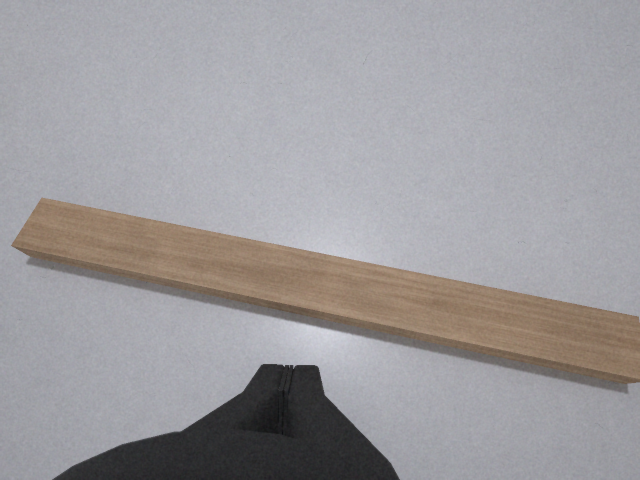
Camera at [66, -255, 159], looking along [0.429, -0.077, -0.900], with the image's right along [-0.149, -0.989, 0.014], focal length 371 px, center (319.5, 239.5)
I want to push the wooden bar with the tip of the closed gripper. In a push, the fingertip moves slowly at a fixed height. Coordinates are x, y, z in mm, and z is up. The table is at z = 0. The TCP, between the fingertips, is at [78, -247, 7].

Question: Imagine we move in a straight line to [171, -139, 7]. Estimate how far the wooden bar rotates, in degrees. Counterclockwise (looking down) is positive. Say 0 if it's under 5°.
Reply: -9
